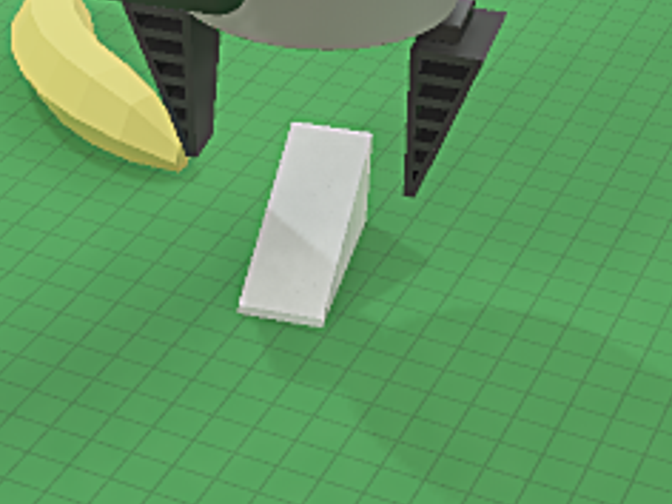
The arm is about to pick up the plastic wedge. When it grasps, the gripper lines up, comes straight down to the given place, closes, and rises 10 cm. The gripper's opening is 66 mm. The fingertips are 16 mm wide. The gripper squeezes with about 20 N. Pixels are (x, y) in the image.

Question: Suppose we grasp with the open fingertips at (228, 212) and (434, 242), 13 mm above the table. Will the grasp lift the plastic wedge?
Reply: Yes.
